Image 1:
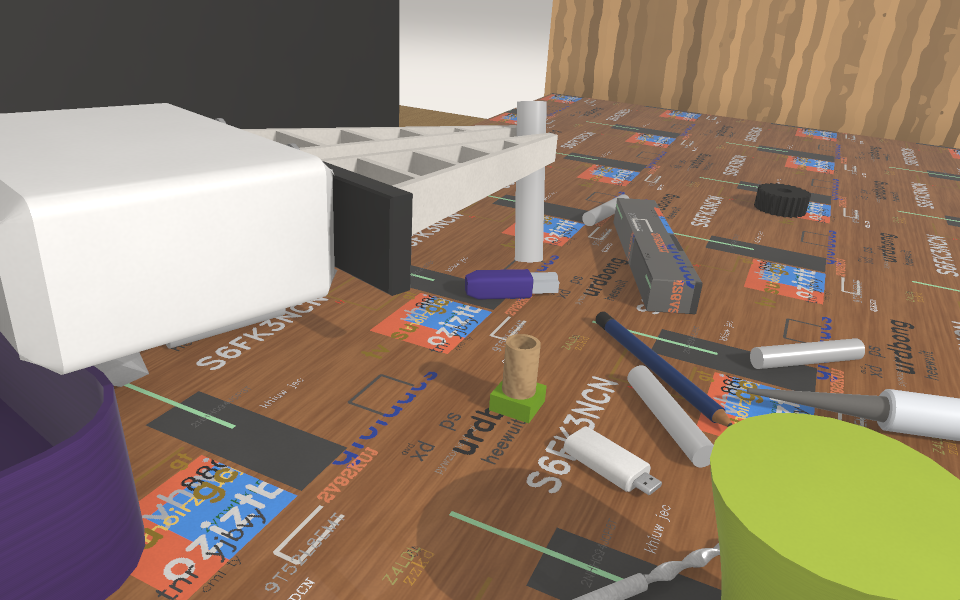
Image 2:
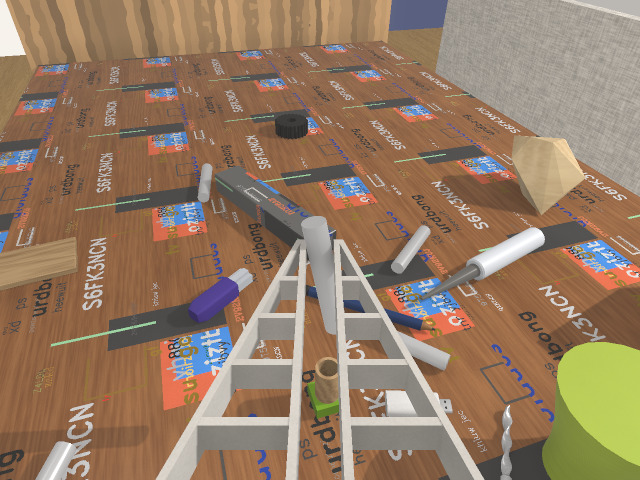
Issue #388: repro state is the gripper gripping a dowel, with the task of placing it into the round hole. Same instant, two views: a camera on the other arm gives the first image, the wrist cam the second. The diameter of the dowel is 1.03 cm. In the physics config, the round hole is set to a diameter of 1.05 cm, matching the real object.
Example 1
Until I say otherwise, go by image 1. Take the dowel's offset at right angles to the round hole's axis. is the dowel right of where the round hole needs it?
no

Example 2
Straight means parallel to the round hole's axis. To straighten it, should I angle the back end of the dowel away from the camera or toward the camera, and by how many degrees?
Toward the camera, 13.2 degrees

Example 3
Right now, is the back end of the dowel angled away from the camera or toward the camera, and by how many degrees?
Away from the camera, 13.2 degrees
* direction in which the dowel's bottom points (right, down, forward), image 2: [0.18, 0.85, 0.50]
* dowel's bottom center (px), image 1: [528, 259]
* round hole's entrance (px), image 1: [523, 342]
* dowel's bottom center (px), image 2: [336, 326]
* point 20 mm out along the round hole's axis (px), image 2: [329, 343]
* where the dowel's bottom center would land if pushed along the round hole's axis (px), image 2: [333, 375]

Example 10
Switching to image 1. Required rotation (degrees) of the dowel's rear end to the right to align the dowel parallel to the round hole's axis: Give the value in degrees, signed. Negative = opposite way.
4.1

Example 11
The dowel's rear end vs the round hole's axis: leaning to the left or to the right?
left
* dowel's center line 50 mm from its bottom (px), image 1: [531, 119]
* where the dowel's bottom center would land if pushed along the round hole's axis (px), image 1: [520, 348]

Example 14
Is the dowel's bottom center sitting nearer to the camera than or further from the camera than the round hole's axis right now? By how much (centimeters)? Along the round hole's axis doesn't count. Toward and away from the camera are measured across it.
nearer, 0.49 cm
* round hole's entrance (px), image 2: [328, 367]
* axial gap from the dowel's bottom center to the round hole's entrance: 3.79 cm
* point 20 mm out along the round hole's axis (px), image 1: [527, 297]
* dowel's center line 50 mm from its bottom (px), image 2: [316, 235]

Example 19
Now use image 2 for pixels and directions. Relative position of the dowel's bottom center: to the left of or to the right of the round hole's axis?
right

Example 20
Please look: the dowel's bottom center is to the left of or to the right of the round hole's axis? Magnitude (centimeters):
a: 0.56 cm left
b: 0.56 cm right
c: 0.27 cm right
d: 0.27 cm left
c

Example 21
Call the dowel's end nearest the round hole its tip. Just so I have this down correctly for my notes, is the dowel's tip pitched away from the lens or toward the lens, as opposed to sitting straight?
Toward

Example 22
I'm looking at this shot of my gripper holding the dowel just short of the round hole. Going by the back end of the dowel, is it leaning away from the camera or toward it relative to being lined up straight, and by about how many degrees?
Away from the camera, 7.1°
